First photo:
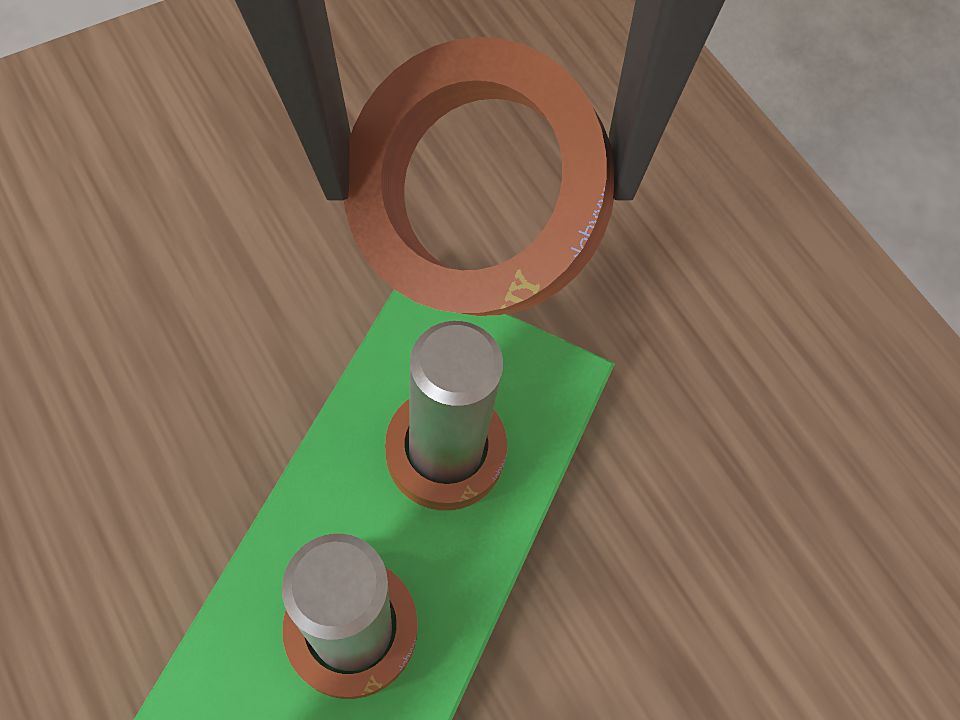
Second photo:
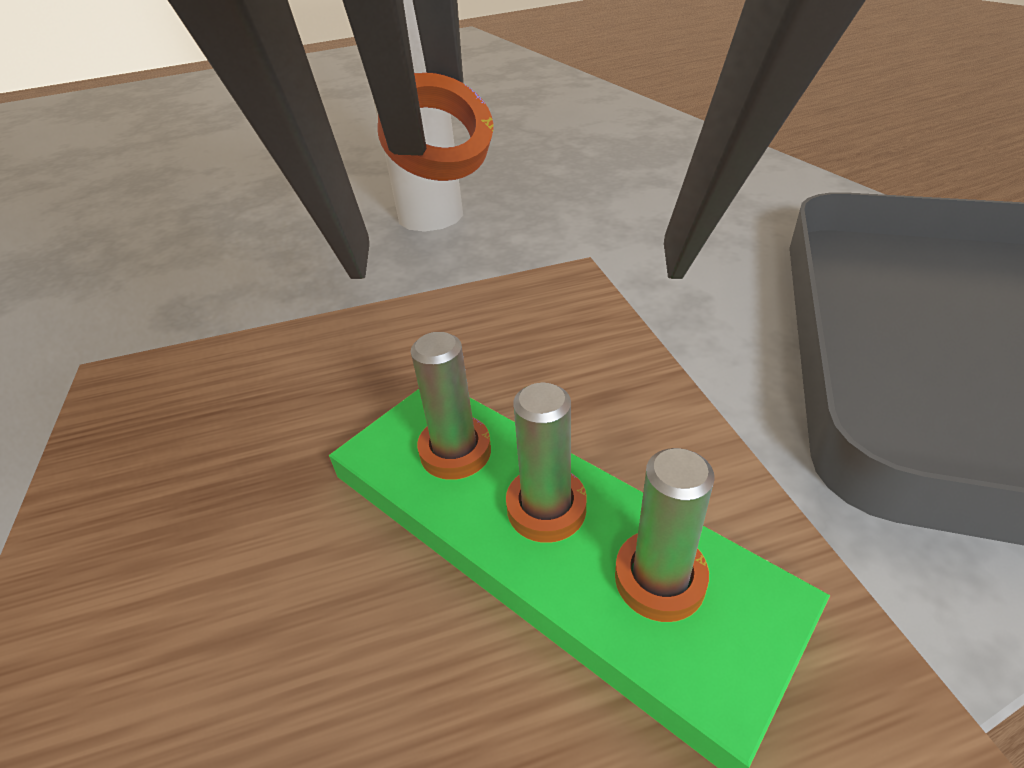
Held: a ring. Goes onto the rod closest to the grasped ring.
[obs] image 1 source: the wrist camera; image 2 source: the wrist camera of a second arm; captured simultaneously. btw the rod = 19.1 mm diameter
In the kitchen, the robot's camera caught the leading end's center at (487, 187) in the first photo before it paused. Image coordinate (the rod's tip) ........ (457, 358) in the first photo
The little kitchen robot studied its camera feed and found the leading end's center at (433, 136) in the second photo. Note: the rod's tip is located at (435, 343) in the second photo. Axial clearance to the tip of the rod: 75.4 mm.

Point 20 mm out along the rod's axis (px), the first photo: (462, 312)
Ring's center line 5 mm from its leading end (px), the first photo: (475, 179)
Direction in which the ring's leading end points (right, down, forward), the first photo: [0.28, 0.00, 0.96]
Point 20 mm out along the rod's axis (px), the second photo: (426, 298)
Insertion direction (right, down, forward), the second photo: [0.06, 0.75, 0.66]
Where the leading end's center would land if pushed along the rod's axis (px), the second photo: (464, 347)
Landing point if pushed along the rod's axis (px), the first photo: (455, 412)
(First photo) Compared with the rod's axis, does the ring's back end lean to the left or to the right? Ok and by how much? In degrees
17.1 degrees left
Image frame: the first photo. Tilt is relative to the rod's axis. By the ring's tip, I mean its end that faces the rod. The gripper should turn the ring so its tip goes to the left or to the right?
So the tip goes to the left.
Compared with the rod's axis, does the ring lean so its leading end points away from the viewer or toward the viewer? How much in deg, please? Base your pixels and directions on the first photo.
27.2 degrees away
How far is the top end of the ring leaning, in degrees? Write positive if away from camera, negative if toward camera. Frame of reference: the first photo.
-27.2°
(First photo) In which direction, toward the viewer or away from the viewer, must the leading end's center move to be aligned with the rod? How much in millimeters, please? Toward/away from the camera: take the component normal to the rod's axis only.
11.6 mm away
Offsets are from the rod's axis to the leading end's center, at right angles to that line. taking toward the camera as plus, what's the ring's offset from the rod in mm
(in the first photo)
+11.6 mm
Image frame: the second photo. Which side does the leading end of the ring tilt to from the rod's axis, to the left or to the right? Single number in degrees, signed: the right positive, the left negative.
-12.9
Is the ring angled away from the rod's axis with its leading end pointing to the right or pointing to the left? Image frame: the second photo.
Left
